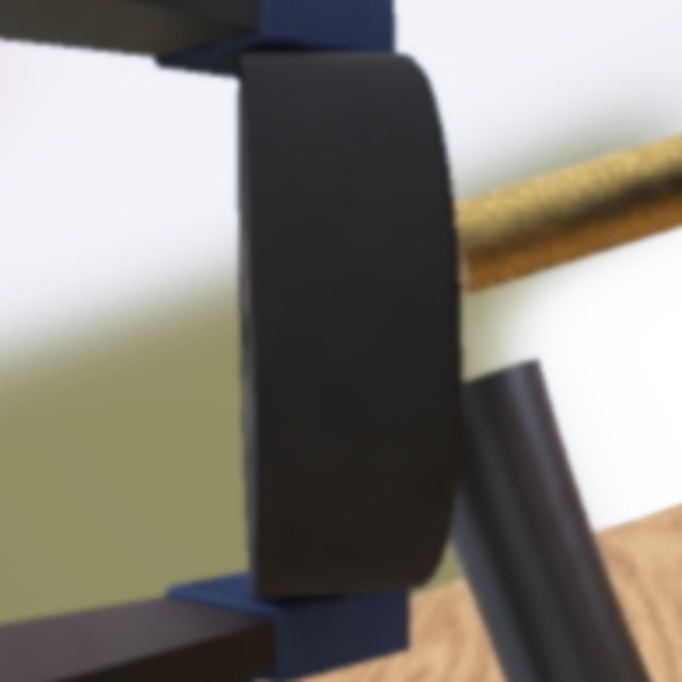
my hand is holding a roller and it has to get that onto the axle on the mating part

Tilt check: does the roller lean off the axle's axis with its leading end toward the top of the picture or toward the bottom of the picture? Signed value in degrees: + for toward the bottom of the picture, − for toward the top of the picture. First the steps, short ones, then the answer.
Leading end at [414, 320]
10 mm back along its center line: [295, 323]
If it were straight, that would be at [301, 356]
The difference has a component of 33.0 px toward the top of the picture
At about 12.01 px/mm, that's 33.0 / 12.01 = 2.7 mm
Its back end leans asin(2.7 / 10) = 16° that way, so its leading end points toward the bottom of the picture
Answer: 16
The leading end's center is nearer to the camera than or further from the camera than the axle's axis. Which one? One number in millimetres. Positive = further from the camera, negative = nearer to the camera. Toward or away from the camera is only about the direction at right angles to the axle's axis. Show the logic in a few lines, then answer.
Leading end at [414, 320], axle at [454, 251]
Gap along the axis ≈ 6.6 mm
Pushed straight on, it lands at [488, 297]
Its miss has a component of 18.2 px nearer to the camera
Scale that way ≈ 2.1 px/mm
Offset = 18.2 / 2.1 = 8.7 mm
Answer: -8.7
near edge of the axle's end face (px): [462, 247]
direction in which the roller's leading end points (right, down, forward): [0.99, -0.02, 0.10]
